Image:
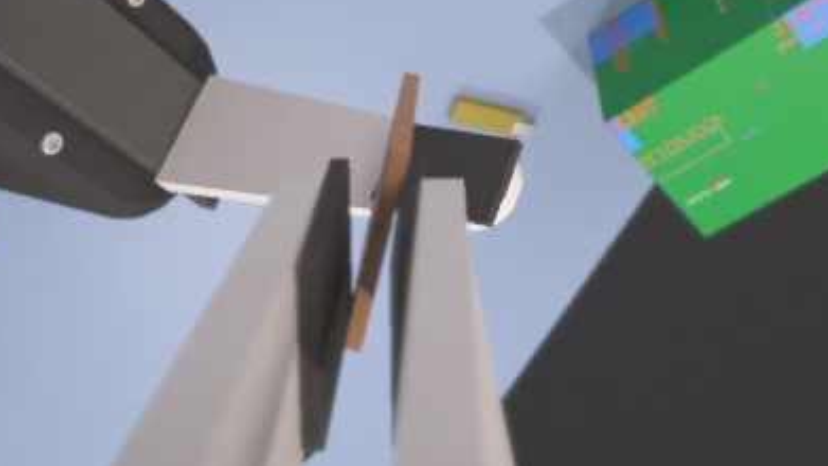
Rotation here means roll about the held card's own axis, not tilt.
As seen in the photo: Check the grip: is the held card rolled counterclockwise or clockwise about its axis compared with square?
clockwise
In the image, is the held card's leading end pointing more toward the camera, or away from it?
away
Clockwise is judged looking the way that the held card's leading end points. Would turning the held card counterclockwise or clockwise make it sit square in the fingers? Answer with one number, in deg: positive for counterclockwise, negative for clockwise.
14
